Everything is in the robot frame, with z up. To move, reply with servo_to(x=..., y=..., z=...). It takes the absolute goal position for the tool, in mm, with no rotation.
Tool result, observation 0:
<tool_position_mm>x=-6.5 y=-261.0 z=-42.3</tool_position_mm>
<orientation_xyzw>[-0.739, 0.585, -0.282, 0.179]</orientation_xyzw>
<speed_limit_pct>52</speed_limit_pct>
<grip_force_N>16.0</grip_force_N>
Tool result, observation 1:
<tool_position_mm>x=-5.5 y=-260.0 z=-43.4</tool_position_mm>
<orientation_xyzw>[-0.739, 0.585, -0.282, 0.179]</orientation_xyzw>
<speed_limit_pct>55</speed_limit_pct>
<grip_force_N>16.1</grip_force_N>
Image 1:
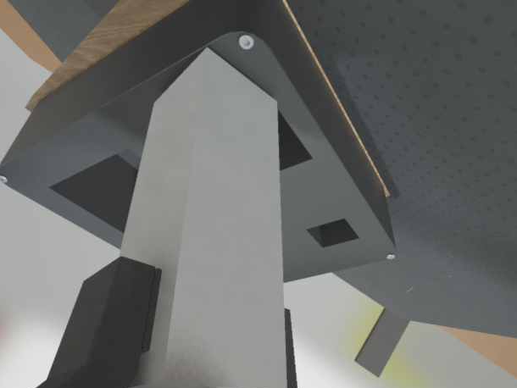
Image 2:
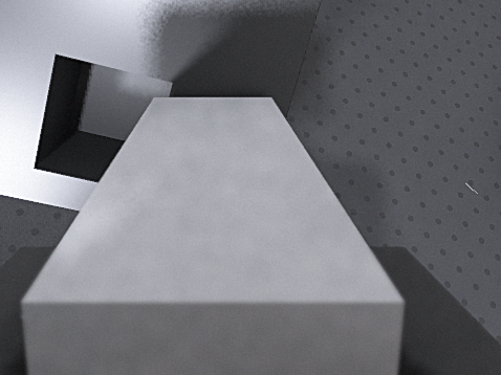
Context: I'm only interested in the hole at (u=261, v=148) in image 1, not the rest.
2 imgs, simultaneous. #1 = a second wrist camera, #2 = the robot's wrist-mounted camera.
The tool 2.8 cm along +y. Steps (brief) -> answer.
Now at x=-5.5 y=-260.0 z=-43.4
Move by x=0.0 y=28.0 z=0.0
x: -5.5 + 0.0 = -5.5
y: -260.0 + 28.0 = -232.0
z: -43.4 + 0.0 = -43.4
Answer: servo_to(x=-5.5, y=-232.0, z=-43.4)
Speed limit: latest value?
55%
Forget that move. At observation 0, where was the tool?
x=-6.5 y=-261.0 z=-42.3
